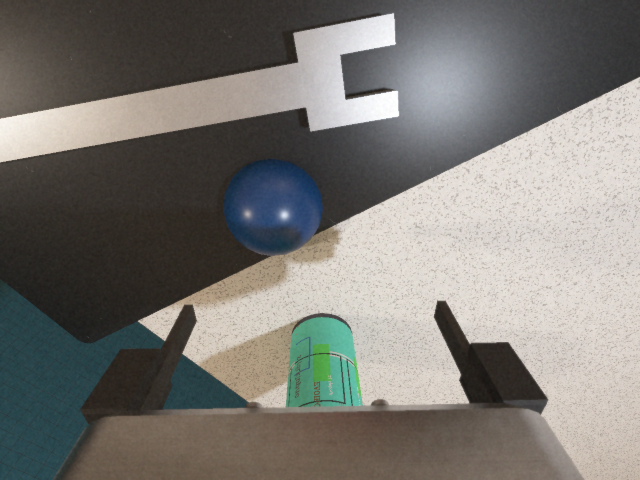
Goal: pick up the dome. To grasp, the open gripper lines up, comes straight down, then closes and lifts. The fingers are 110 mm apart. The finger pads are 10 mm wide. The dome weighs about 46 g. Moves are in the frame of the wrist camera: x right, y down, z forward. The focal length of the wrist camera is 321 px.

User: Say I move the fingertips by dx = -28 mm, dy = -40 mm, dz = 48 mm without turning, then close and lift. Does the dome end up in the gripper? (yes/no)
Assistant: no

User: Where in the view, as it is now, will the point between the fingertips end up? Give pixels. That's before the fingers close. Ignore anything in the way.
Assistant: (271, 226)

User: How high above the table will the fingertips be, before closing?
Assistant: 28 mm

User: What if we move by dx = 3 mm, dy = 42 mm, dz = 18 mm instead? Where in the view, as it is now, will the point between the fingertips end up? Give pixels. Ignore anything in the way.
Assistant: (322, 382)

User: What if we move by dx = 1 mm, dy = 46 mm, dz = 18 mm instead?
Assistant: (318, 390)

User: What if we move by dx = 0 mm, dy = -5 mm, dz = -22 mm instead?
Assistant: (315, 308)

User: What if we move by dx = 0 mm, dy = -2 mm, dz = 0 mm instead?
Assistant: (315, 304)

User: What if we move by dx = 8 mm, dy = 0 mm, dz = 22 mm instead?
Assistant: (331, 300)

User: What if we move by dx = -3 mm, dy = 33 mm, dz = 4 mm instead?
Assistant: (308, 378)

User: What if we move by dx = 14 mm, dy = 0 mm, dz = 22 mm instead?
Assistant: (343, 300)

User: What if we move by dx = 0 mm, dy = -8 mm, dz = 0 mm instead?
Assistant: (315, 291)
